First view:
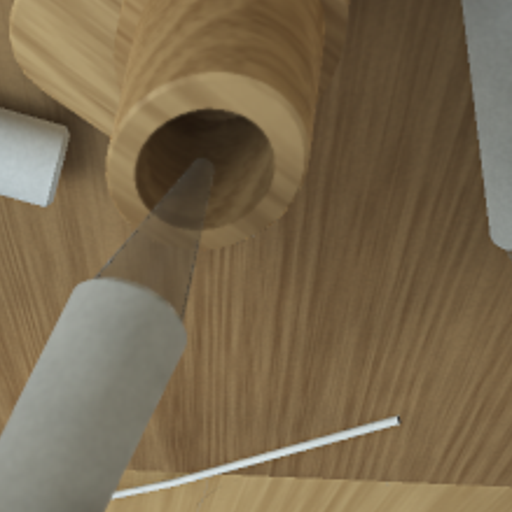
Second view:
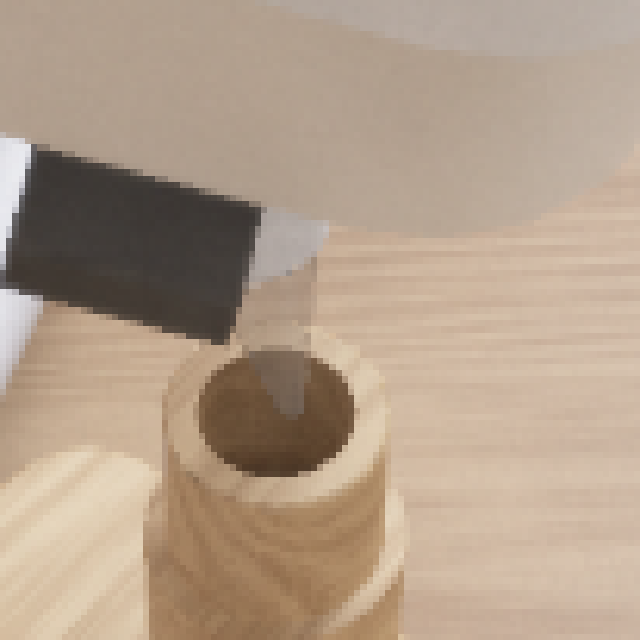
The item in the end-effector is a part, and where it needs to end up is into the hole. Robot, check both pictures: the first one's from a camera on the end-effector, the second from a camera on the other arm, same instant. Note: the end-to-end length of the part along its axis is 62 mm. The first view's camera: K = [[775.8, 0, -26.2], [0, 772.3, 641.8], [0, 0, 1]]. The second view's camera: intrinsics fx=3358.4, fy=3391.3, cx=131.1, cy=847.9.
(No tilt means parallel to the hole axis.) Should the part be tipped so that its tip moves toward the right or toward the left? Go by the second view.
Its tip should move toward the left.
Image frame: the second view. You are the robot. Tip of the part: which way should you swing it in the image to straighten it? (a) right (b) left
b
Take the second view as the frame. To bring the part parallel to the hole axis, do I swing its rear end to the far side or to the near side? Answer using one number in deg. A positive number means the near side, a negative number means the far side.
17
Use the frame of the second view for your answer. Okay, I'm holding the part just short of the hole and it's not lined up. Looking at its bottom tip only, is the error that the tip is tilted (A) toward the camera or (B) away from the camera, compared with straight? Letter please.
A
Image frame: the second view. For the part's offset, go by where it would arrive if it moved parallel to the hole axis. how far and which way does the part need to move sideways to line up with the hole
1 mm left
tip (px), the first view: (204, 166)
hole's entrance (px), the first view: (202, 174)
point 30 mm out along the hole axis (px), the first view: (158, 425)
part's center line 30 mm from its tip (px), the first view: (72, 434)
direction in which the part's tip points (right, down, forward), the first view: [0.44, -0.90, 0.04]
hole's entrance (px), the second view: (276, 412)
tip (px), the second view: (291, 410)
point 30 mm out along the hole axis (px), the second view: (278, 176)
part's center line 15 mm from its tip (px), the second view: (260, 263)
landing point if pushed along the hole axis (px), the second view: (291, 413)
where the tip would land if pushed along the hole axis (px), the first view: (205, 162)
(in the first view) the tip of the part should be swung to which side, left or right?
left
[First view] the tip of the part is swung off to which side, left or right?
right
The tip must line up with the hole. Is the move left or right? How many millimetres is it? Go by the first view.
0 mm
